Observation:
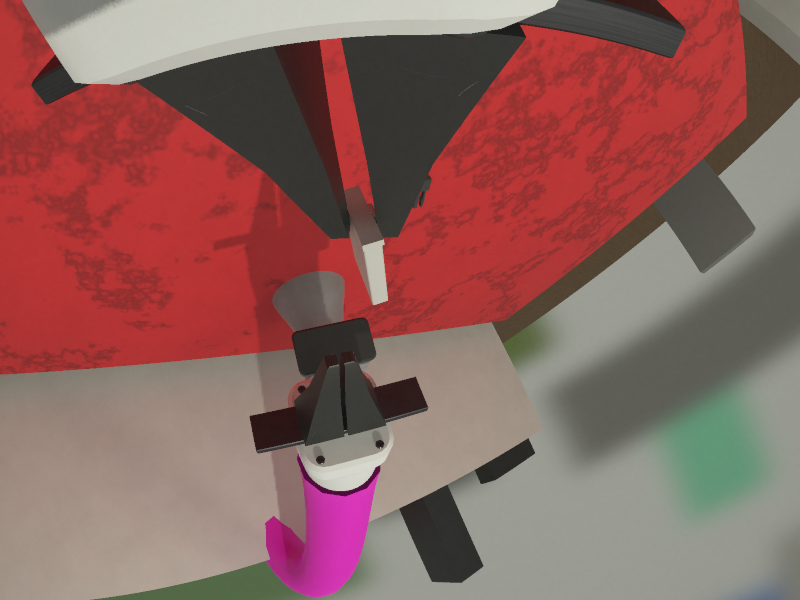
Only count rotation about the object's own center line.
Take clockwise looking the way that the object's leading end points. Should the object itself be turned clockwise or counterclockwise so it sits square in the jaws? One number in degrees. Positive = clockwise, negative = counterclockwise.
21
